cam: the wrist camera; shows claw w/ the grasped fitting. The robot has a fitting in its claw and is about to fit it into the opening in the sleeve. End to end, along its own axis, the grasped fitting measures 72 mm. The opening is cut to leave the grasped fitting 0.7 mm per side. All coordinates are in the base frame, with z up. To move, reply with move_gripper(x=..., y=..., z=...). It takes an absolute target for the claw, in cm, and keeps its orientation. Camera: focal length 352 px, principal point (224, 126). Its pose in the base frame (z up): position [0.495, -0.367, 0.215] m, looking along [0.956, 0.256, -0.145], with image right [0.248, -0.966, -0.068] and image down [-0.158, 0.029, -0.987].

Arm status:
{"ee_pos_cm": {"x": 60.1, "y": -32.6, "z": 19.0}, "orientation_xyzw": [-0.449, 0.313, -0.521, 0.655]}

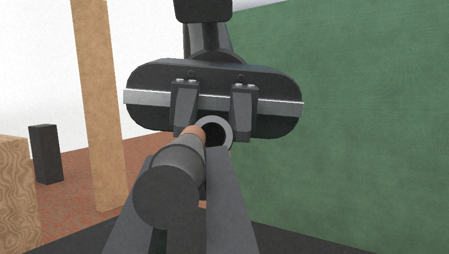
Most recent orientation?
[-0.449, 0.313, -0.521, 0.655]
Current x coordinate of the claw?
60.1 cm
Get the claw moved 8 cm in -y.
move_gripper(x=60.1, y=-40.6, z=19.0)
